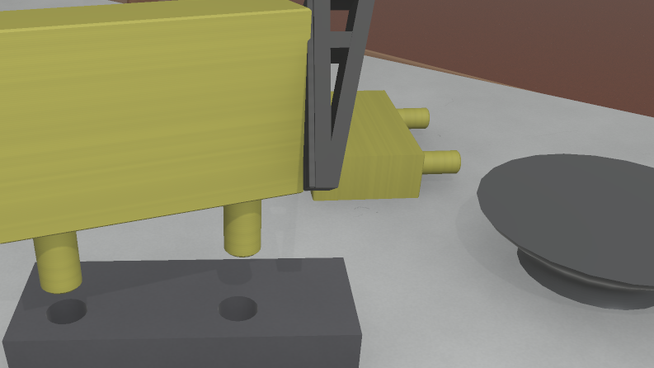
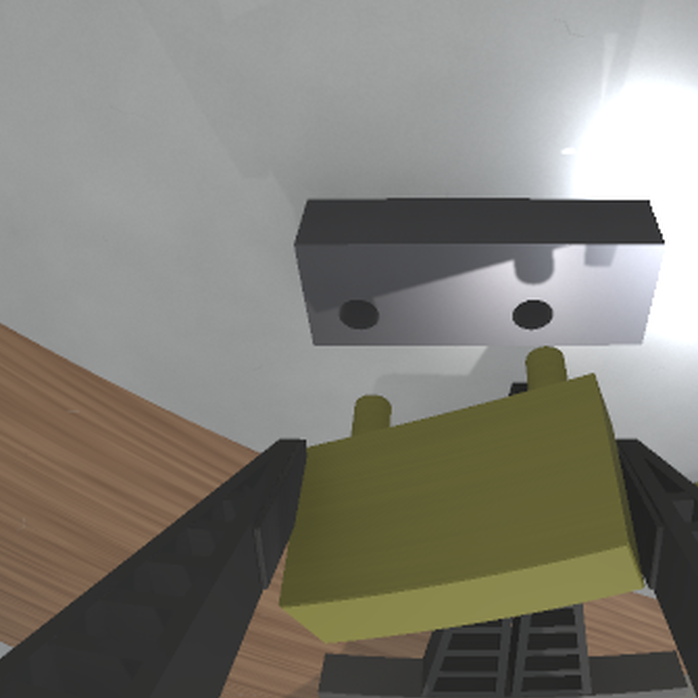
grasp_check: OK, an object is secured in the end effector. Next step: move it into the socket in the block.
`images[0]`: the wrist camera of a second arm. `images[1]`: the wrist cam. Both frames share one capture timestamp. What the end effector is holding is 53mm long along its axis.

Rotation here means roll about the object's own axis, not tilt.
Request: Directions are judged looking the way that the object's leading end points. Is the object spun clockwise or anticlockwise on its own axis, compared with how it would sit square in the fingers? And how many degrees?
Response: anticlockwise, 21°
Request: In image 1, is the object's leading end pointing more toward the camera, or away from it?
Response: away
